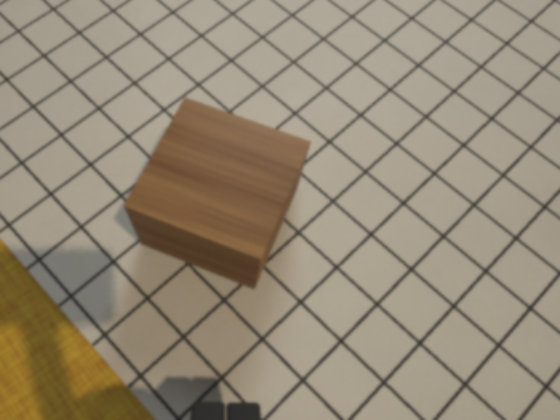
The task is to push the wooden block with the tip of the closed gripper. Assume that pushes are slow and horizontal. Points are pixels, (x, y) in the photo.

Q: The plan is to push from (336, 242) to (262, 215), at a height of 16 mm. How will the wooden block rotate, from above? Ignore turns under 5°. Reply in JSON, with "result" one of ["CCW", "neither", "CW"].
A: {"result": "neither"}
